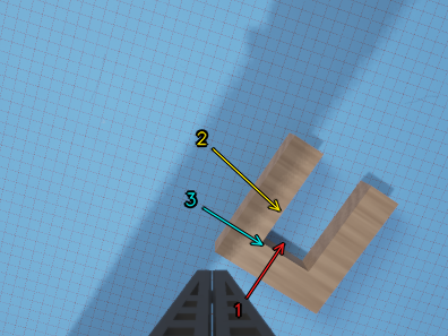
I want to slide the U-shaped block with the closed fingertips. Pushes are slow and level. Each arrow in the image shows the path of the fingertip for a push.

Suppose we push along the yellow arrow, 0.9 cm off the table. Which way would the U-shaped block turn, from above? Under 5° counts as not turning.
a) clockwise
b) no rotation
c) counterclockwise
b
